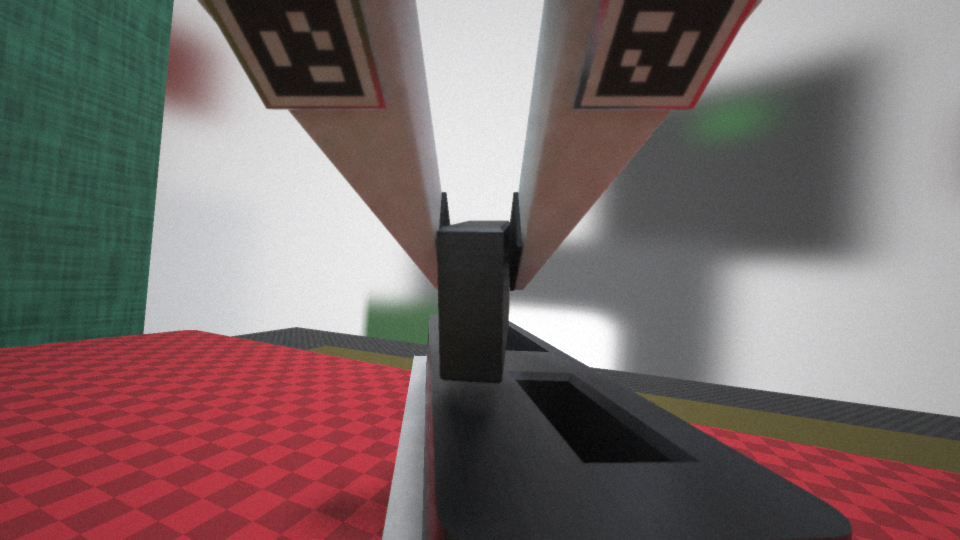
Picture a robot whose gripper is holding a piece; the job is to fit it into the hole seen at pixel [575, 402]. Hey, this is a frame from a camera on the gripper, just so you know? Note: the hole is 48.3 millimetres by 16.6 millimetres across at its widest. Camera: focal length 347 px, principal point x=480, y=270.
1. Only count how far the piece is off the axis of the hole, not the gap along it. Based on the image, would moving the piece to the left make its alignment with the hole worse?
Yes
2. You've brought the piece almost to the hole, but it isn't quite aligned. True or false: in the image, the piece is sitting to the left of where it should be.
True
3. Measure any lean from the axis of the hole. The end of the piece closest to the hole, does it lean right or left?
It leans right.
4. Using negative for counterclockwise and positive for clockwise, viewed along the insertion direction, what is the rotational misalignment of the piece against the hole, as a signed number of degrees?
+15°
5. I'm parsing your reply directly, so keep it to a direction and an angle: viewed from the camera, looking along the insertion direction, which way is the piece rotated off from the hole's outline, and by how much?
clockwise 15°
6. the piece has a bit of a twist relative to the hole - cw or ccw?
cw
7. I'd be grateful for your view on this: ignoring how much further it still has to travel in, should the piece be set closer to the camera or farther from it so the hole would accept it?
closer
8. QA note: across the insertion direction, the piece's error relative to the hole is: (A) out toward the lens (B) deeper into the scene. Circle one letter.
B
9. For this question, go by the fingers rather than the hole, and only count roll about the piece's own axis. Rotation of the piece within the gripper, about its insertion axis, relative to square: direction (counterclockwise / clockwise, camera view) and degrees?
clockwise, 7°
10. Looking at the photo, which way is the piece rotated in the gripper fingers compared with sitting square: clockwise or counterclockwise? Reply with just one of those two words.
clockwise
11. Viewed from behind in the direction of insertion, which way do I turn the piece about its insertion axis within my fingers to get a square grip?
Anticlockwise
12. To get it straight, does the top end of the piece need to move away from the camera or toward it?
Away
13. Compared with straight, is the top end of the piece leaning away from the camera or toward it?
Toward
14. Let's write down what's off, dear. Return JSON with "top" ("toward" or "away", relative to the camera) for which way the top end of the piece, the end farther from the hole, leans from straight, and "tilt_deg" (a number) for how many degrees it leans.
{"top": "toward", "tilt_deg": 12}
